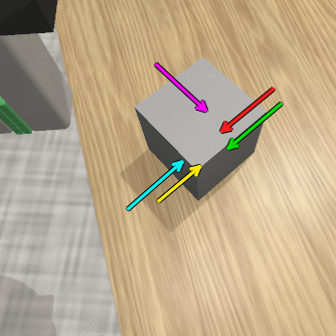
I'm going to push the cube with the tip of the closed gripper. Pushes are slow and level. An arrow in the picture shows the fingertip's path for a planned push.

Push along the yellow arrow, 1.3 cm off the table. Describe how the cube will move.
It slides, and turns counterclockwise by about 35° (seen from above).
